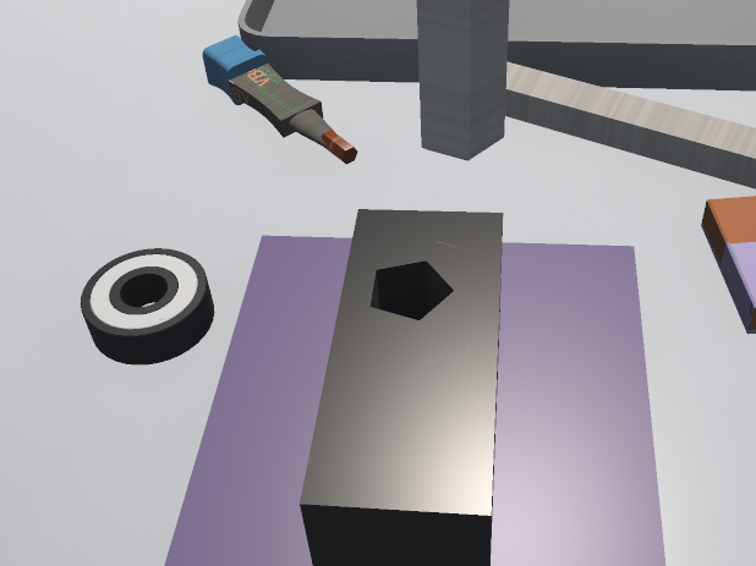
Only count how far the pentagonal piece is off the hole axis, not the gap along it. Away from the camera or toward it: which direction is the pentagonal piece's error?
Away from the camera.
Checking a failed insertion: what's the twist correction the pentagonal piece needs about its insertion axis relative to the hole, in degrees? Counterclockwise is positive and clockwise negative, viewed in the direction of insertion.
4°
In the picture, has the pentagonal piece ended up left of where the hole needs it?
No
